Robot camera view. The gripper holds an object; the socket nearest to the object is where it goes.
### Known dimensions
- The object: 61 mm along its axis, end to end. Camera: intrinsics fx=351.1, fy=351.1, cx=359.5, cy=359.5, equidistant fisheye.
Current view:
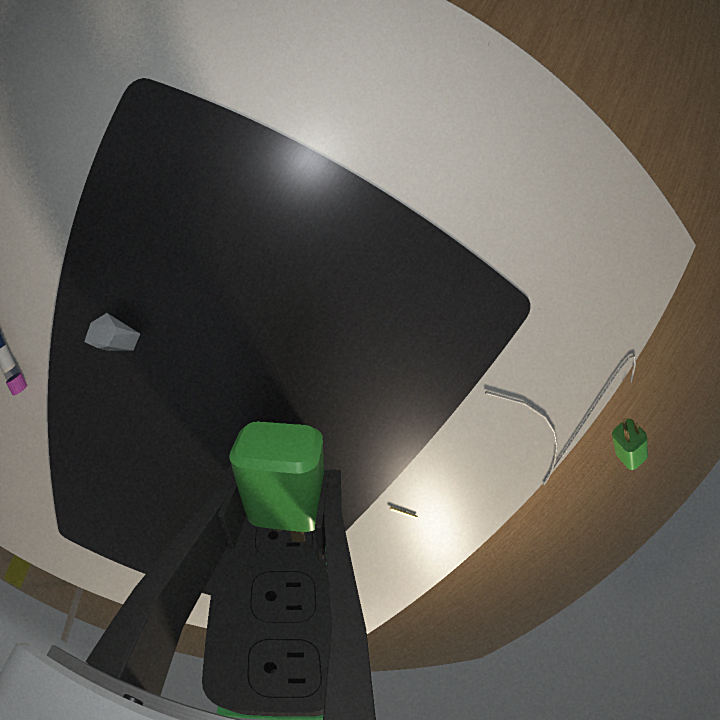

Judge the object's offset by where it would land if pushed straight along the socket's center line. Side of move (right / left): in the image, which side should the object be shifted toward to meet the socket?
Left

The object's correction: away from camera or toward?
Away from the camera.

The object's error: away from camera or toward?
Toward the camera.

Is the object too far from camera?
No

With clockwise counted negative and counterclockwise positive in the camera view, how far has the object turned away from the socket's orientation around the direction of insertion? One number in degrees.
-9°
